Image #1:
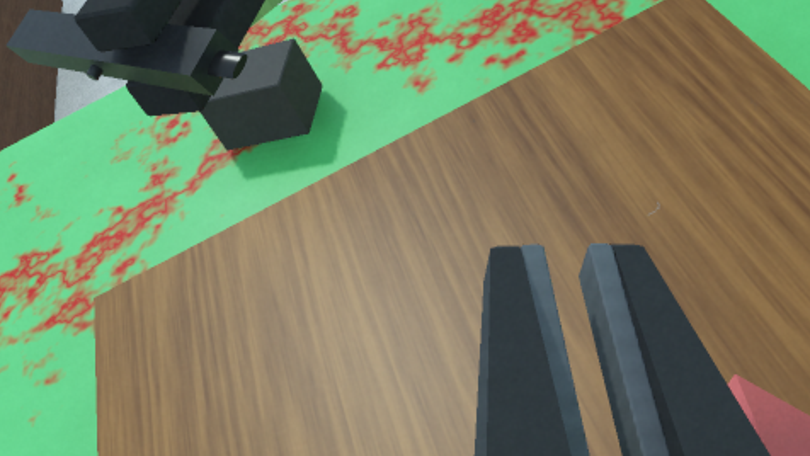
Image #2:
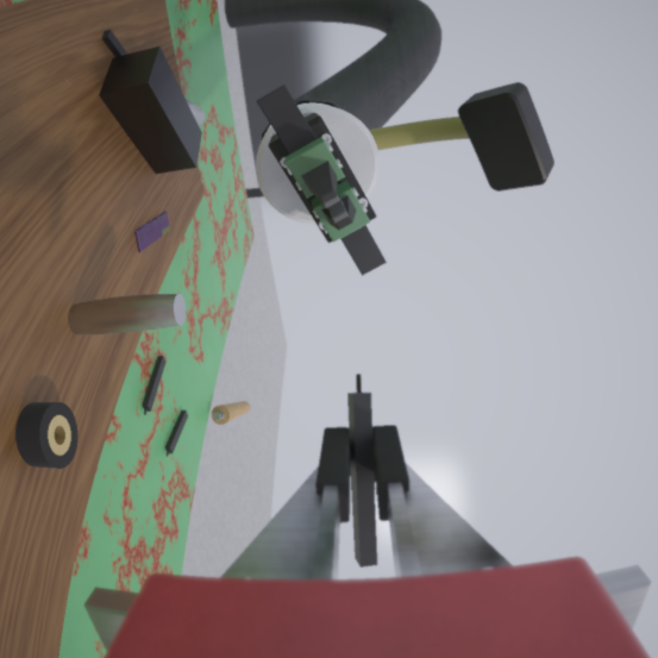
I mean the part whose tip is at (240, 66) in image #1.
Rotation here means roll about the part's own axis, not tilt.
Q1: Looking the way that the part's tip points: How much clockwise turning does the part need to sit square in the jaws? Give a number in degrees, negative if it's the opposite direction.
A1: -13
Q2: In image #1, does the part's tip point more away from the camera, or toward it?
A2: Toward
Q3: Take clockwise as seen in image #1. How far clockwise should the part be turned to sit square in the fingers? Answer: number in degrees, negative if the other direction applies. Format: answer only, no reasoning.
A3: 13
